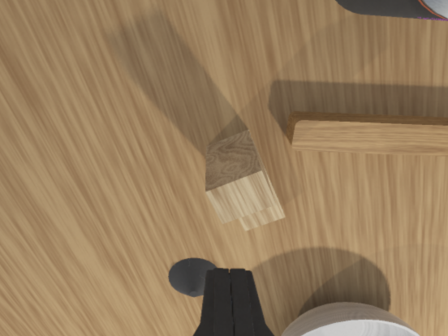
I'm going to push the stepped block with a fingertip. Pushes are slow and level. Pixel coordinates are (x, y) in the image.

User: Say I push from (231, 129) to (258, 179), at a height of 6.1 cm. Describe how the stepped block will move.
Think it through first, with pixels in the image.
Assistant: In the image, it goes mostly down.
The center of mass is at (242, 179). Projected to the push's height, it's at (246, 201).
The push's line passes right of the center of mass.
Pushing down, right of the center of mass, turns it clockwise.
Answer: It slides, and turns clockwise by about 25° (seen from above).
